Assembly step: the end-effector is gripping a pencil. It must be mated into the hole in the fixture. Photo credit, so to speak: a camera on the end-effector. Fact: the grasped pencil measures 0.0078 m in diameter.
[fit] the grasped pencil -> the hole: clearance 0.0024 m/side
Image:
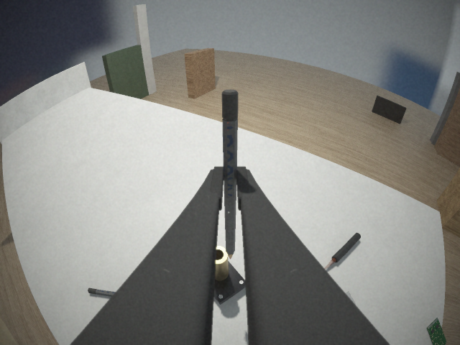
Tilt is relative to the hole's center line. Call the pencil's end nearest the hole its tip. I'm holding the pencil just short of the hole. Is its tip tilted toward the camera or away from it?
Toward the camera.
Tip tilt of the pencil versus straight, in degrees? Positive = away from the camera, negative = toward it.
-6°
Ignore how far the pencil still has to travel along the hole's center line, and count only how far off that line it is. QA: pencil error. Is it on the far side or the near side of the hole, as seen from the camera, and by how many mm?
Near side, 13.9 mm
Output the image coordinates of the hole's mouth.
(217, 254)
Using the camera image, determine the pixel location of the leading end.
(230, 258)
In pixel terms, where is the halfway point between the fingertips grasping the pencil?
(229, 171)
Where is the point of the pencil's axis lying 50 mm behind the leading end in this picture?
(230, 224)
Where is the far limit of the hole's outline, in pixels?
(217, 249)
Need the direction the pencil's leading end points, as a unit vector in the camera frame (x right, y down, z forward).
[0.00, 0.81, 0.59]
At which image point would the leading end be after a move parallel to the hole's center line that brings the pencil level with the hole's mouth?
(230, 266)
